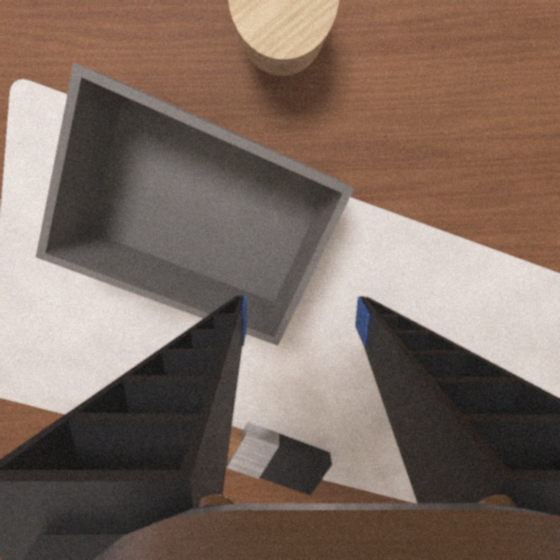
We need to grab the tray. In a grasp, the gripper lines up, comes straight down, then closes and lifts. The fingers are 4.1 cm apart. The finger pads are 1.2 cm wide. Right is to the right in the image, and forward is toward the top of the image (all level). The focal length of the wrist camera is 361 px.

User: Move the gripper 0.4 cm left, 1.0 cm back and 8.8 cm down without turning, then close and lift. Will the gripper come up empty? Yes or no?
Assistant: No

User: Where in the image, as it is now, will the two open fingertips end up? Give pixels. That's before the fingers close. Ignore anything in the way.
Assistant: (251, 263) and (318, 264)

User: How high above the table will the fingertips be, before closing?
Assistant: 0.7 cm

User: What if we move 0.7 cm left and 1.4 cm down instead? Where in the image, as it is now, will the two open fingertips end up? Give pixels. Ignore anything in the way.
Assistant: (231, 296) and (331, 297)

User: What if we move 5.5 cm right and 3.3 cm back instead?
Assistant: (385, 383) and (484, 383)
